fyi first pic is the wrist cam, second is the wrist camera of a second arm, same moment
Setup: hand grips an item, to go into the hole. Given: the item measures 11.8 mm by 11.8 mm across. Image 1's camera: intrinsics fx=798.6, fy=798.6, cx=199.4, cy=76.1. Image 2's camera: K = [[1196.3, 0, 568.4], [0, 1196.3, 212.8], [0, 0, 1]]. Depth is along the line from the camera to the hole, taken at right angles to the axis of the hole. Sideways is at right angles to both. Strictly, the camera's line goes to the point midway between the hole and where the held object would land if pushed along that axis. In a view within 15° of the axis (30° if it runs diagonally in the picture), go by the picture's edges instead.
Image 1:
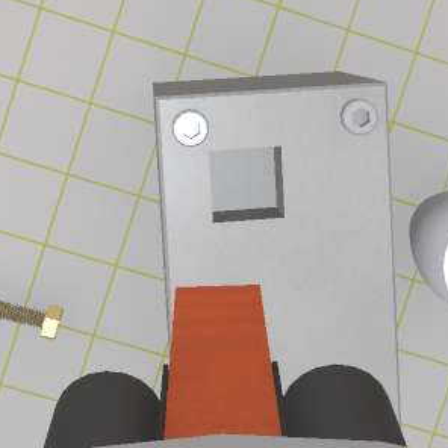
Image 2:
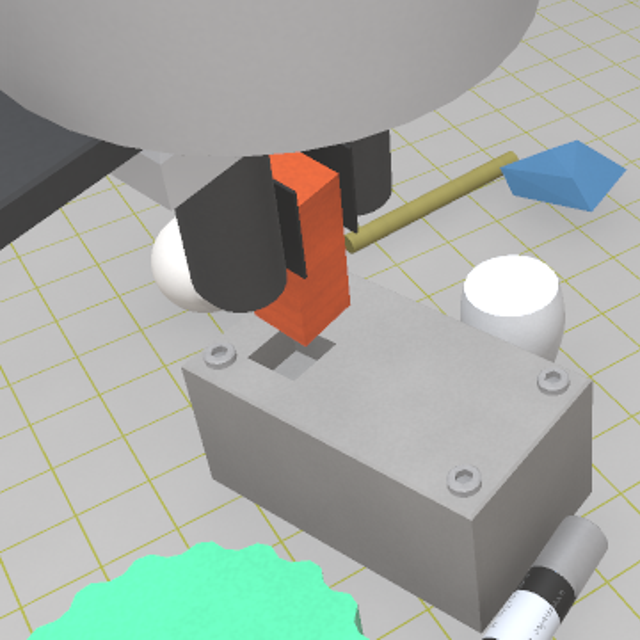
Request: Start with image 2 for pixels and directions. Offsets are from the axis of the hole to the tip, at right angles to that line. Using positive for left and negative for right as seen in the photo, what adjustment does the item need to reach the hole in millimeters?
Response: +3.4 mm

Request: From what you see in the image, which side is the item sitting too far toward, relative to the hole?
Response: The right

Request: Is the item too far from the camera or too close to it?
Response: Too close to the camera, by 16.3 mm.

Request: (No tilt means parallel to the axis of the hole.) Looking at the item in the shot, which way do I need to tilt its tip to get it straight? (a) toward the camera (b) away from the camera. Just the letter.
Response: a

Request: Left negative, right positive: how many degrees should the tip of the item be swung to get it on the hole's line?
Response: 1.7°
